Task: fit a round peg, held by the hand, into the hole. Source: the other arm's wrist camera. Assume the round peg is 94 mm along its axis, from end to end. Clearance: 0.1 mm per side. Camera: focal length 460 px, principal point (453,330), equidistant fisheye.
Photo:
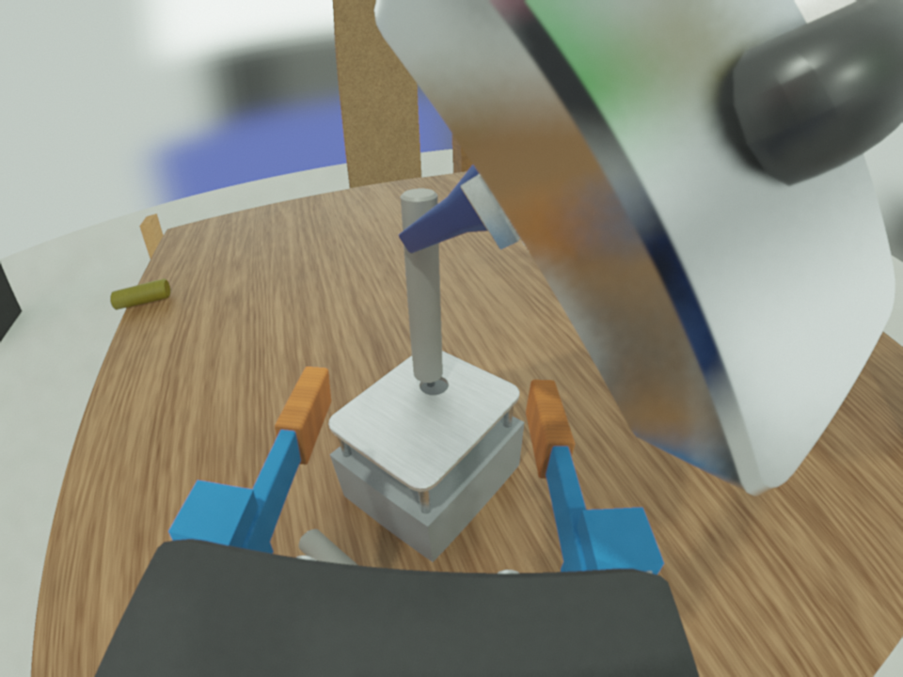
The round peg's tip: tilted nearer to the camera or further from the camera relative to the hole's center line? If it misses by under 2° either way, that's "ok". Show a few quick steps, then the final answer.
If it were straight, the round peg would be seen about 49° from end-on
It's seen about 50° from end-on
Its rear end leans 50 - 49 = 1° further from the camera, so its tip points nearer to the camera
Answer: ok
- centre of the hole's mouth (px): (434,385)
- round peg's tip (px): (428,374)
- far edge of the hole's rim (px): (433,375)
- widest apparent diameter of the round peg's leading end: 25 px
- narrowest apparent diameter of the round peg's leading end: 16 px
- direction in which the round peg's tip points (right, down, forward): [0.01, 0.83, 0.56]
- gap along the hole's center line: 6.1 mm
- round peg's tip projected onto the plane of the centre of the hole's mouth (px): (428,383)
